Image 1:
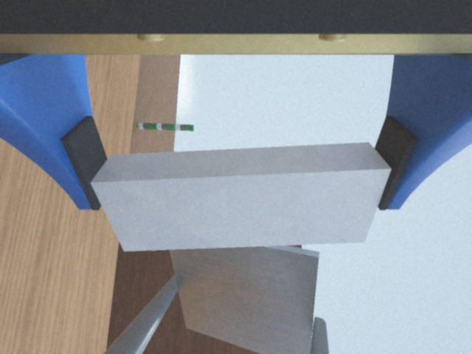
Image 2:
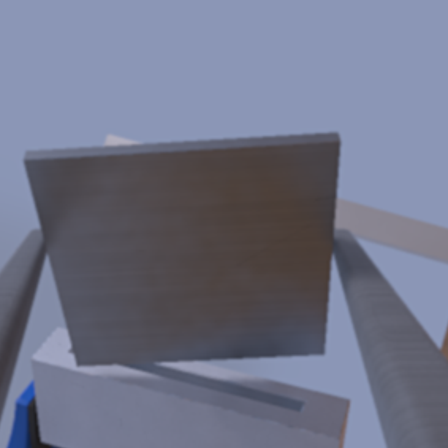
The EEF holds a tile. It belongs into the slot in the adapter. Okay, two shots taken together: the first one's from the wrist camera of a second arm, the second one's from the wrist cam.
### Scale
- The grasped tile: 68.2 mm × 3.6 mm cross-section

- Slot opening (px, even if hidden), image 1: [245, 229]
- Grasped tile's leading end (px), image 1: [234, 238]
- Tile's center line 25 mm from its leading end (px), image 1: [238, 281]
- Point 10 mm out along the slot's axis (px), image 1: [246, 245]
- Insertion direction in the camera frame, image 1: [-0.06, -0.80, -0.59]
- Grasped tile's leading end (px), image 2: [200, 356]
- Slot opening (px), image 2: [182, 375]
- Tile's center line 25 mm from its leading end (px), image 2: [194, 293]
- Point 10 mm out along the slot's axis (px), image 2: [182, 347]
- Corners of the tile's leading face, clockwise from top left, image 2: [78, 357], [322, 345], [324, 355], [77, 367]
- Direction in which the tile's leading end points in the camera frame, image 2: [0.07, 0.75, 0.66]
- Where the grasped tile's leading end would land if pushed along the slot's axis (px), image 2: [199, 375]
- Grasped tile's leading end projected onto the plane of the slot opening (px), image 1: [233, 226]
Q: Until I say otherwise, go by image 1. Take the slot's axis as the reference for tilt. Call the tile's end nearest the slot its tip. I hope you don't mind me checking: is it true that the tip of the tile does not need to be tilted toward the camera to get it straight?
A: No
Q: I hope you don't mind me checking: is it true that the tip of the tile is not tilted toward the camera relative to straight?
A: Yes
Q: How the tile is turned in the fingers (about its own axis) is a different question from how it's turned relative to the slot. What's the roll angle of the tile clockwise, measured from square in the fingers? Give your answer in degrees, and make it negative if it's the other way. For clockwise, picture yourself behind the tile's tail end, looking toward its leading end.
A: 0
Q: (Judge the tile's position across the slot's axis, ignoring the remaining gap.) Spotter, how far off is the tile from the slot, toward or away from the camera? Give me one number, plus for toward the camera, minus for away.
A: -2 mm
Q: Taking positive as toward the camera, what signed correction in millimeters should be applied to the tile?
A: +2 mm
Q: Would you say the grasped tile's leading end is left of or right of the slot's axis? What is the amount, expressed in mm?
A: 5 mm left
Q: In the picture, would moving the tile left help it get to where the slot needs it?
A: No
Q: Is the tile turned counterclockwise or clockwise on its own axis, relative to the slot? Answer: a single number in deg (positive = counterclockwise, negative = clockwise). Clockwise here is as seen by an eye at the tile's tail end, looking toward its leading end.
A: 20
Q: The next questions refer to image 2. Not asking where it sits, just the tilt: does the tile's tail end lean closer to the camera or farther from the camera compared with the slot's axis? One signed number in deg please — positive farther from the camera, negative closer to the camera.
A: -11
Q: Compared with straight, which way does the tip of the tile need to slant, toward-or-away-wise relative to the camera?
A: Toward the camera
